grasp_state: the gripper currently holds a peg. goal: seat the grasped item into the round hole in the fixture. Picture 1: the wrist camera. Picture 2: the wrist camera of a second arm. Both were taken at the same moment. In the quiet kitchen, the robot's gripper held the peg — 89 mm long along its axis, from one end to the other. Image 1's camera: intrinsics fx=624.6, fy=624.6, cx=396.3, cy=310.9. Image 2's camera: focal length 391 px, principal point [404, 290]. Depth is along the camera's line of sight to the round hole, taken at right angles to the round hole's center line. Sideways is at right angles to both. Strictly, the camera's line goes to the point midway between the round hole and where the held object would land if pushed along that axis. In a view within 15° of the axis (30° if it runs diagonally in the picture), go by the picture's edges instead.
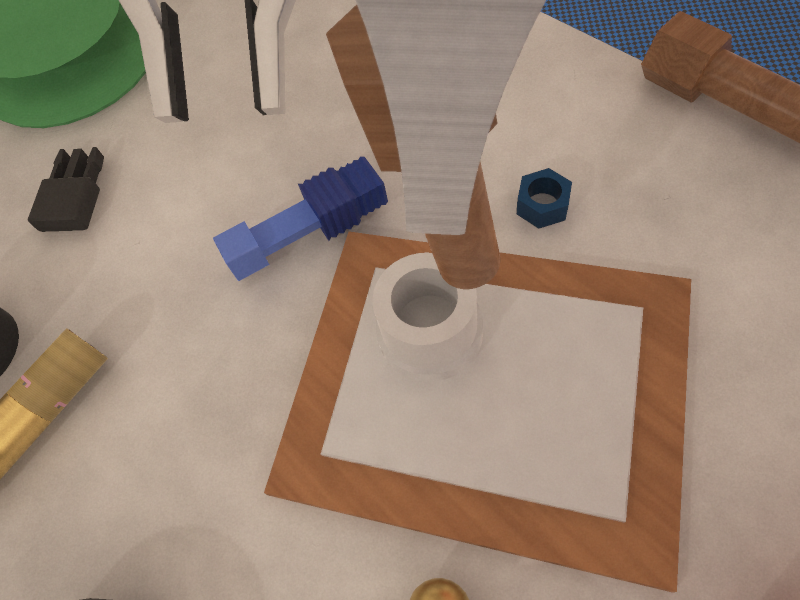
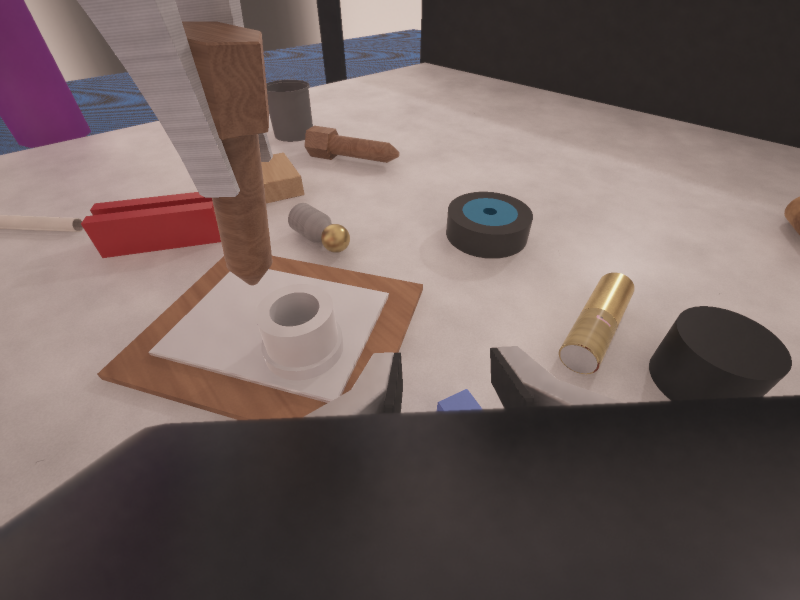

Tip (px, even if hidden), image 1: [474, 279]
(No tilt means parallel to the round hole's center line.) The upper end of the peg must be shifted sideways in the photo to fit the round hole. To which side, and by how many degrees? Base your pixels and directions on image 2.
Left, 7°
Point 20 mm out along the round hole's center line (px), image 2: [285, 272]
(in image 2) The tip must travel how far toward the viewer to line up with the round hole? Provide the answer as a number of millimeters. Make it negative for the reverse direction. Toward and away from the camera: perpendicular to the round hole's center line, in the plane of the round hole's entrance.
+9
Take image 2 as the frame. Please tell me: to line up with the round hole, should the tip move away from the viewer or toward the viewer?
Toward
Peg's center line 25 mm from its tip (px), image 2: [244, 231]
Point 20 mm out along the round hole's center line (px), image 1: [418, 264]
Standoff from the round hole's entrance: 13 mm
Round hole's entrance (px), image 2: [294, 308]
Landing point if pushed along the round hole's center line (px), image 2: [260, 304]
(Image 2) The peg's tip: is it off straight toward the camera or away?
Away, by 3°.
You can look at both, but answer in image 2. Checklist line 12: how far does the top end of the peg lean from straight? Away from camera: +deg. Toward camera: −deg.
-3°
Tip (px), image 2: [252, 281]
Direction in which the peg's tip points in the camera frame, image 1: [0.25, 0.44, 0.86]
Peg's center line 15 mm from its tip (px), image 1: [466, 253]
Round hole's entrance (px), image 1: [424, 297]
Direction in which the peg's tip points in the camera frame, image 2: [-0.13, 0.74, 0.66]
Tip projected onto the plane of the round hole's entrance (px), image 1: [474, 300]
